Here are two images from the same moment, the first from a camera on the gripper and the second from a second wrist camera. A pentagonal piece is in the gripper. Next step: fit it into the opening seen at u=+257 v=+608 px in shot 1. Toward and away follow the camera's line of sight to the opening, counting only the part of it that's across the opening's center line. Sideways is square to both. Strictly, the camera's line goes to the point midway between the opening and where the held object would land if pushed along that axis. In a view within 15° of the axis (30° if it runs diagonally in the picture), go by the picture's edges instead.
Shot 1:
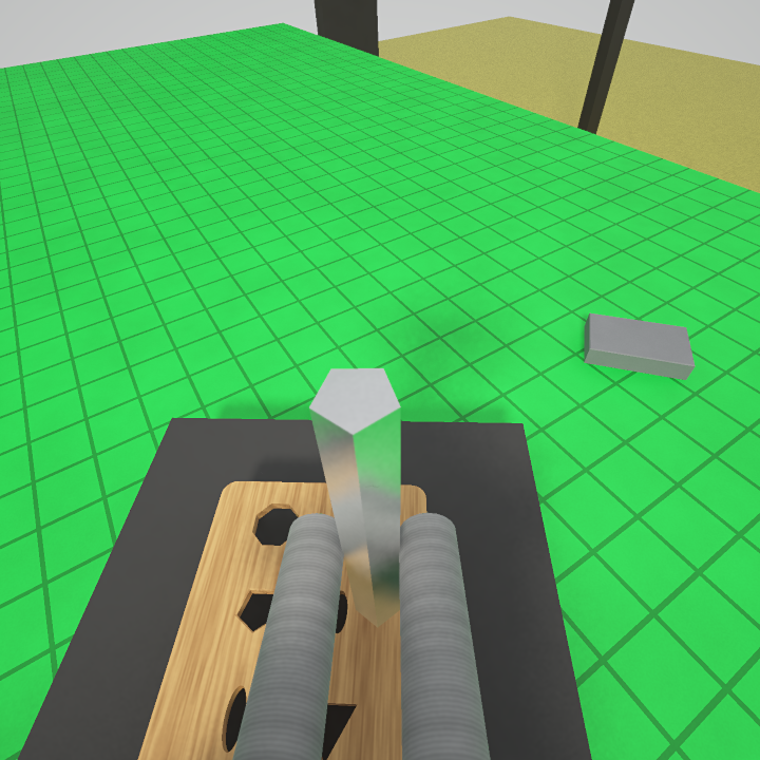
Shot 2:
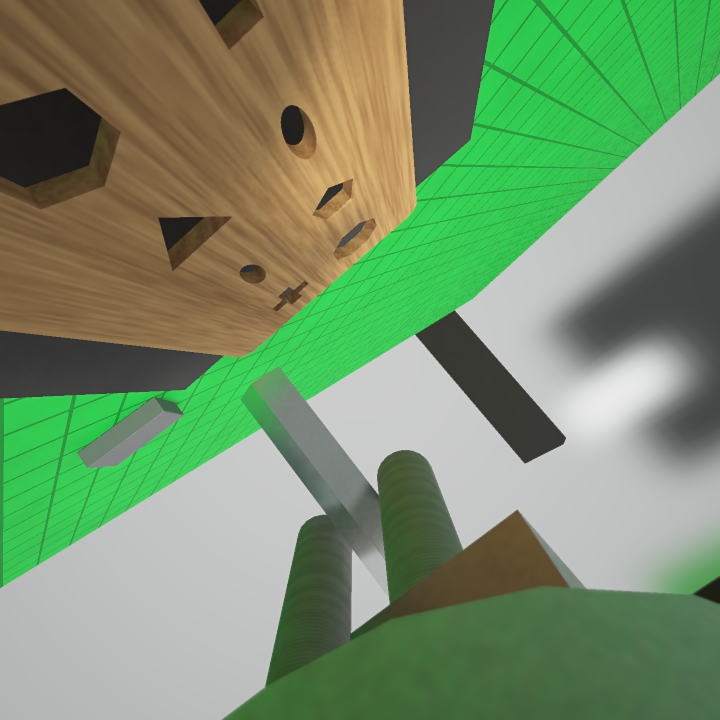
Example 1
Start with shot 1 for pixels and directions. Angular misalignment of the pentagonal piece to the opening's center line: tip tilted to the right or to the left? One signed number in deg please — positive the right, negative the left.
0

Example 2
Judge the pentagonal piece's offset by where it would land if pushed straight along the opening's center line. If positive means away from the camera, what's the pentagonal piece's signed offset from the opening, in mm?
-23.3 mm

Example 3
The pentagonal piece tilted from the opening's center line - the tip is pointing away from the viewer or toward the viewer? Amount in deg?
0°
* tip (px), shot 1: (378, 602)
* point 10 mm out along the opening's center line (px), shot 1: (249, 597)
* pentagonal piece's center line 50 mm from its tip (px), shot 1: (367, 510)
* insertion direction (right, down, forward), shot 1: [0.04, 0.68, 0.73]
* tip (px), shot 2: (262, 382)
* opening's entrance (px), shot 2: (335, 201)
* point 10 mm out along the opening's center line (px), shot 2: (363, 234)
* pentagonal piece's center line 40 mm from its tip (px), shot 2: (380, 536)
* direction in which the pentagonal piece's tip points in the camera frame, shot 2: [-0.62, -0.77, 0.13]
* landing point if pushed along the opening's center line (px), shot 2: (205, 308)
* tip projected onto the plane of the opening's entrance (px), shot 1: (381, 625)

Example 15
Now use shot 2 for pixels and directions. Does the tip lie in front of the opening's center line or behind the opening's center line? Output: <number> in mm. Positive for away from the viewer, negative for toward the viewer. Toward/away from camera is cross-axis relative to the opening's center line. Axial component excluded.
0.4

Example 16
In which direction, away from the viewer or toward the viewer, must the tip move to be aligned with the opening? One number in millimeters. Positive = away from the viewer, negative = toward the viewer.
-0.4
